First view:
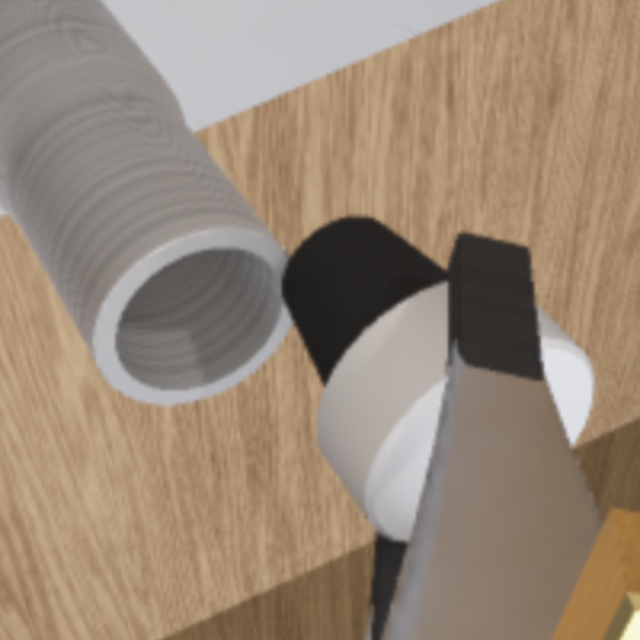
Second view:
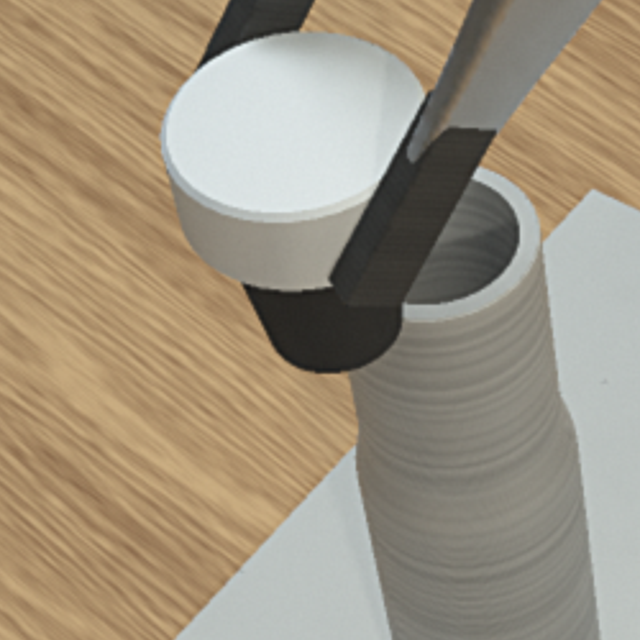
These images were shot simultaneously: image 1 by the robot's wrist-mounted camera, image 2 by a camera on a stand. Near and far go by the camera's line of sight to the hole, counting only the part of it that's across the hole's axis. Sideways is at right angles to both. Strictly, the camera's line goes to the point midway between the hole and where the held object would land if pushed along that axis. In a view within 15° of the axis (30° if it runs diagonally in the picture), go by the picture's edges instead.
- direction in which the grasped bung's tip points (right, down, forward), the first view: [-0.52, -0.63, 0.57]
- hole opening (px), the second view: [431, 238]
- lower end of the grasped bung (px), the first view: [339, 269]

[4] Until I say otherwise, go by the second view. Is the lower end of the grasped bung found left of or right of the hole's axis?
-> left

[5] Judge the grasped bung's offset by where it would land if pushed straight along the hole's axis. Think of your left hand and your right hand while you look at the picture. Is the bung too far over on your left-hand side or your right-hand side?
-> It's too far over on the left-hand side.
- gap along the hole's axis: 2.4 mm
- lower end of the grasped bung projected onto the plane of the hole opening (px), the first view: [332, 261]
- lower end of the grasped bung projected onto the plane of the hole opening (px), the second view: [337, 332]
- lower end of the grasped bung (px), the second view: [335, 322]
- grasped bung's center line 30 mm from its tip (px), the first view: [432, 383]

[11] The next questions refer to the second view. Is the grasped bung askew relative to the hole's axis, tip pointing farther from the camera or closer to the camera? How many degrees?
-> 0°
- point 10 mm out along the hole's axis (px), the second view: [424, 196]
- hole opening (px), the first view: [202, 322]

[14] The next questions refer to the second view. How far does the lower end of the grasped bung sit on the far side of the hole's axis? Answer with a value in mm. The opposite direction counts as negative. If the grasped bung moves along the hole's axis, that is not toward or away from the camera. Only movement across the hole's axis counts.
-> -16.4

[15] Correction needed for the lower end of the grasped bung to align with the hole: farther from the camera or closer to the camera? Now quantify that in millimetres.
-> farther, 16.4 mm
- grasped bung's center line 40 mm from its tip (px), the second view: [298, 144]
